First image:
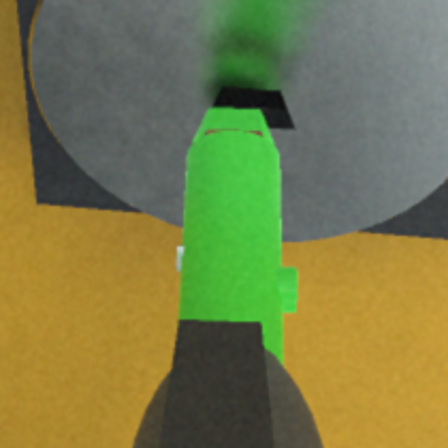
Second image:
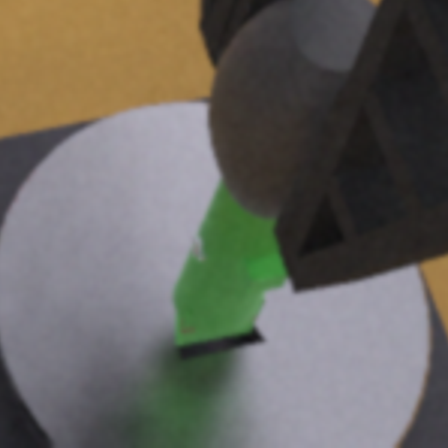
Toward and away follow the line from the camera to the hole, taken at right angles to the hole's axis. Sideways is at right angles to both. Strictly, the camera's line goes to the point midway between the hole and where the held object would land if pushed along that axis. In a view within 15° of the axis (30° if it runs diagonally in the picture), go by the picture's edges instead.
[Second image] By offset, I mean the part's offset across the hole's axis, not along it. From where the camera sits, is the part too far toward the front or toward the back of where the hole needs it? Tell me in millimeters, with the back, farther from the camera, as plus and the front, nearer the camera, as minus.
-1.0 mm

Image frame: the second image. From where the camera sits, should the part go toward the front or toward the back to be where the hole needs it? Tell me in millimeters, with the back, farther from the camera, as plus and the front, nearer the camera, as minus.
+1.0 mm

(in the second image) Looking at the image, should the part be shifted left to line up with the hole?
No

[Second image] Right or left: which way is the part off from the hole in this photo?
It's off to the left.

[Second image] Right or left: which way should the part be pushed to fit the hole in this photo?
It should be pushed to the right.

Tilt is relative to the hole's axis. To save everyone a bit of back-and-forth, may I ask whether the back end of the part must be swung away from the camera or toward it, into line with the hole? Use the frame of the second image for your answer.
Toward

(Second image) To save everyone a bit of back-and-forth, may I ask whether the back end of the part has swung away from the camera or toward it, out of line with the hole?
Away

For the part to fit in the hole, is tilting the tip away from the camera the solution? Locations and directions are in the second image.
Yes

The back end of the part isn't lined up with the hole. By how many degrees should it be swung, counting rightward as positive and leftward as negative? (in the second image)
-3°

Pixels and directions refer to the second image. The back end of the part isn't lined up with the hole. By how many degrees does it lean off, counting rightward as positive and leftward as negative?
+3°
